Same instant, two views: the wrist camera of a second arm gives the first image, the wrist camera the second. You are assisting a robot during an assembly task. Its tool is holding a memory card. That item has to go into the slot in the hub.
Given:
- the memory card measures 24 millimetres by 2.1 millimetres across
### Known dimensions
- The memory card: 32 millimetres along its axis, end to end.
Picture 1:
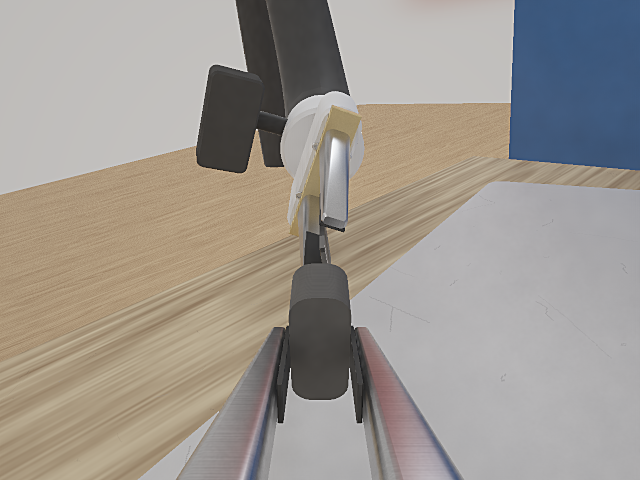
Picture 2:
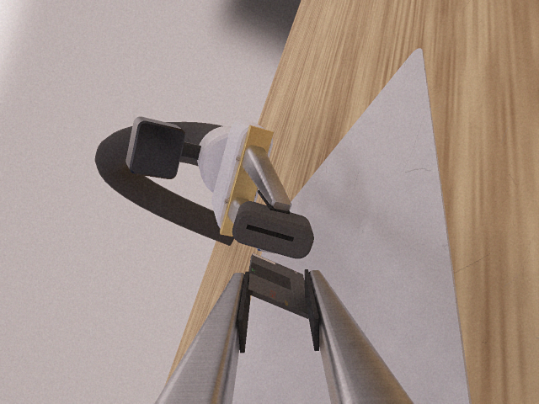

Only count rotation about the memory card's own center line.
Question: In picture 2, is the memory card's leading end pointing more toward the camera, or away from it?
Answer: Away

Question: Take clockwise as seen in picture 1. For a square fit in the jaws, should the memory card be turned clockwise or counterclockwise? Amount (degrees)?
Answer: Clockwise, 27°

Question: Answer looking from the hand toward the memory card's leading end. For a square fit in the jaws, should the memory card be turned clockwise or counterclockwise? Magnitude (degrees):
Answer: Counterclockwise, 27°
